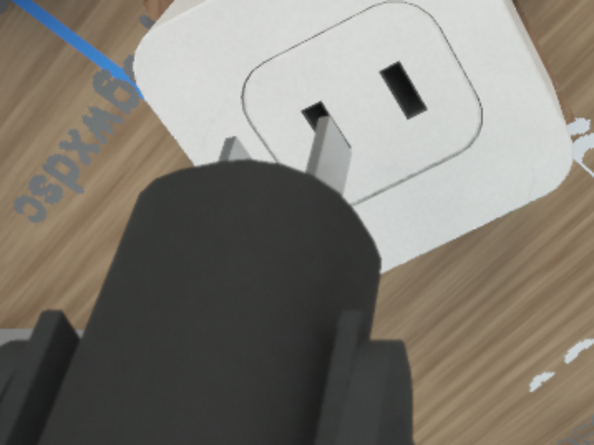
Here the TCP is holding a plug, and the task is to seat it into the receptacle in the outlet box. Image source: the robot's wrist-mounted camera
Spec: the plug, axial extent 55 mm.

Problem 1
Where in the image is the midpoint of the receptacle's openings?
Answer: [364, 110]
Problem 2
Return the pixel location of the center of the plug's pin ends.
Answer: [289, 143]
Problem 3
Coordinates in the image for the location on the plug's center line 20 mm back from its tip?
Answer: [256, 263]
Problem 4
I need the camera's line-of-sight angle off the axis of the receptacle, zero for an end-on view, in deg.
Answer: 21
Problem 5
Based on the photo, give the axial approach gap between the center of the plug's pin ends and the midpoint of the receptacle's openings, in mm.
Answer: 18
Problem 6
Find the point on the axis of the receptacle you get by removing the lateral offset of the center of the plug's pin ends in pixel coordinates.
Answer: [357, 161]
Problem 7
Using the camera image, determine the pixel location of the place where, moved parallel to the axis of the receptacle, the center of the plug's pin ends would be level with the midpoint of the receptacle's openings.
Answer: [305, 93]
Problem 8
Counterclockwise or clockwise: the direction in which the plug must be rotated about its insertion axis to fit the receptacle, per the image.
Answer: counterclockwise
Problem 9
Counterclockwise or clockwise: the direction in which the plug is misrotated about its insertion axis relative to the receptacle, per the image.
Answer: clockwise
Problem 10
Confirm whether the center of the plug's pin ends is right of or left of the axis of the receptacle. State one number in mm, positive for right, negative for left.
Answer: -9
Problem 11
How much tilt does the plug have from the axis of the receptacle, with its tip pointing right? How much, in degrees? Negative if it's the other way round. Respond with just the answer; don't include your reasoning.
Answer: 1
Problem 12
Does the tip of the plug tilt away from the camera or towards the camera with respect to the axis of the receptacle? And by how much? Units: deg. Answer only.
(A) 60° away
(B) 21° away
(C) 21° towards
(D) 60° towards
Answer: C
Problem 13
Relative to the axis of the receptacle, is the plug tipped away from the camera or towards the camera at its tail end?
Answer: away
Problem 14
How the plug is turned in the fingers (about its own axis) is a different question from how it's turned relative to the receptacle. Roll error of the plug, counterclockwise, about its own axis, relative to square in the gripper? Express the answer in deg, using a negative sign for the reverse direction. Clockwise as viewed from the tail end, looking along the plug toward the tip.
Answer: 15
